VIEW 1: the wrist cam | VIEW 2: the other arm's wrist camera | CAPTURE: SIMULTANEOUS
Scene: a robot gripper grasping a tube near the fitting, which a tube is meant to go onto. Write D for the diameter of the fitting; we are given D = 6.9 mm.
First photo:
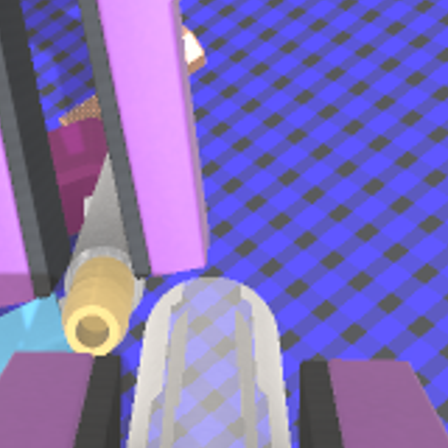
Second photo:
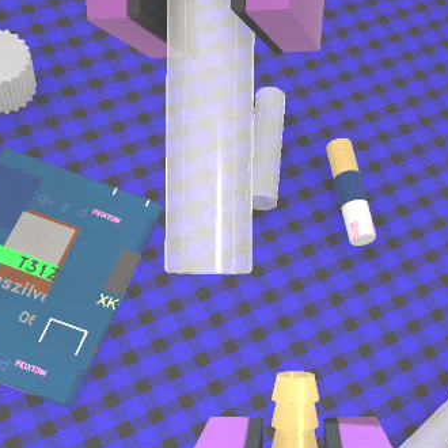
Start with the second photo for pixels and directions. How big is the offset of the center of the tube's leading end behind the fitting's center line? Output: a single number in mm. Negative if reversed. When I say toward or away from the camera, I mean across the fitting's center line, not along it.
-1.0
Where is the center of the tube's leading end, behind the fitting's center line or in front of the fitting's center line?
In front
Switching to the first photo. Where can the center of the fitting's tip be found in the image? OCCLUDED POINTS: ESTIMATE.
(92, 331)
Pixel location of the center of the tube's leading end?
(211, 341)
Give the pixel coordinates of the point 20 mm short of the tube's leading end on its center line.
(209, 426)
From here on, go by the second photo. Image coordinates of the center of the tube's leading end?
(208, 272)
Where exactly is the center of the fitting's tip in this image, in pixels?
(295, 374)
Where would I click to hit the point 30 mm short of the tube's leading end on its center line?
(210, 59)
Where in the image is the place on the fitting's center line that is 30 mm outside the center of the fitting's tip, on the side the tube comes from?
(298, 166)
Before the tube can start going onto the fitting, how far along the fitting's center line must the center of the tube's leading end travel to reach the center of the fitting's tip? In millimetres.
14.7 mm
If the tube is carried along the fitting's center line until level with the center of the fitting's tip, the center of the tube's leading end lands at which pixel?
(207, 375)
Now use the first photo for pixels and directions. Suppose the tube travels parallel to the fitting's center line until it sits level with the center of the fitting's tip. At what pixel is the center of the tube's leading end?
(212, 292)
